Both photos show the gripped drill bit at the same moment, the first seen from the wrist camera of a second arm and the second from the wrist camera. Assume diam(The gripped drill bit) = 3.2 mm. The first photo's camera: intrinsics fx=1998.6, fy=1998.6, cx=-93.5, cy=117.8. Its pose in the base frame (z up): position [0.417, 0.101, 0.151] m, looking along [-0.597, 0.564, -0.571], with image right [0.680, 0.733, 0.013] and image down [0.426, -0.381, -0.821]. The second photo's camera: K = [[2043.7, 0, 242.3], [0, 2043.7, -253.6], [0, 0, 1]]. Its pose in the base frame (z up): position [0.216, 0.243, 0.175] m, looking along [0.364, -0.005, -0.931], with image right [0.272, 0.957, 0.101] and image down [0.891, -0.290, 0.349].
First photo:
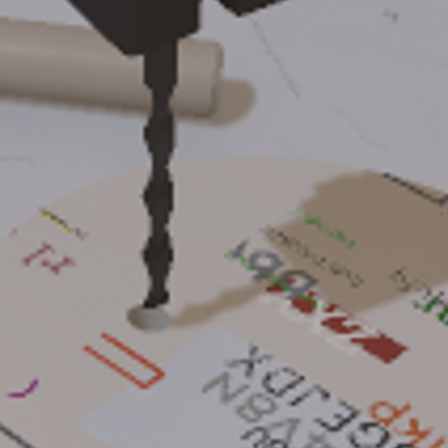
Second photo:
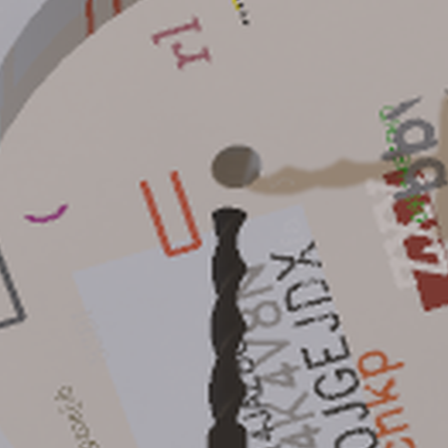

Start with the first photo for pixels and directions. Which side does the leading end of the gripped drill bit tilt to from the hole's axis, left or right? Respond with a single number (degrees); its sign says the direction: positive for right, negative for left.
+3.6
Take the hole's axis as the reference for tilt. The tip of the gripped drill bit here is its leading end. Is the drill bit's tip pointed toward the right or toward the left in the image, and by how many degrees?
Toward the right, 3.6°
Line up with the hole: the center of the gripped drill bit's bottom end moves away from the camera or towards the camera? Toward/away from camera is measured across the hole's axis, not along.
Away
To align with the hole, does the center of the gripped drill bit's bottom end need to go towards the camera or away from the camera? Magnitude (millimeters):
Away, 2 mm
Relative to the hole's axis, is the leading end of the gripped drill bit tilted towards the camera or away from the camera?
Away
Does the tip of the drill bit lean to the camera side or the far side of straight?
It leans to the far side, by 4.8°.
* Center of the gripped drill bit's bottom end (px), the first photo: (156, 302)
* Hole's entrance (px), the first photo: (149, 317)
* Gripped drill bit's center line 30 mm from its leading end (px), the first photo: (160, 71)
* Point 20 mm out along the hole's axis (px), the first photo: (166, 163)
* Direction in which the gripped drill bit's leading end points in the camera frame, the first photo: [0.06, 0.78, 0.63]
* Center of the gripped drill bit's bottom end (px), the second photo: (230, 214)
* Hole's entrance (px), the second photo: (237, 167)
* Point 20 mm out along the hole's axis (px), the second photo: (261, 299)
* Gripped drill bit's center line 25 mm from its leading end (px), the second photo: (228, 401)
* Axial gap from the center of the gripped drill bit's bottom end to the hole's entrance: 4 mm
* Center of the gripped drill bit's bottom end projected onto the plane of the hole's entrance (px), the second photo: (225, 188)
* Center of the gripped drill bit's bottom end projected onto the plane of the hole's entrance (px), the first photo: (152, 332)
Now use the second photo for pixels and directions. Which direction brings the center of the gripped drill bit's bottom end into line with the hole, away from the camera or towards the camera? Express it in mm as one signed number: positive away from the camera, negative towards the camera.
-2
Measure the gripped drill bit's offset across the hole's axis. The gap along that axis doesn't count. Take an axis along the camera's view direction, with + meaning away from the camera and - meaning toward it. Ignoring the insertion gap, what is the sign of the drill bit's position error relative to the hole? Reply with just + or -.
+
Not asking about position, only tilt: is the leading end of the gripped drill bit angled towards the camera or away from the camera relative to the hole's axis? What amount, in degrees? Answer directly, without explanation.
Towards, 0.8°
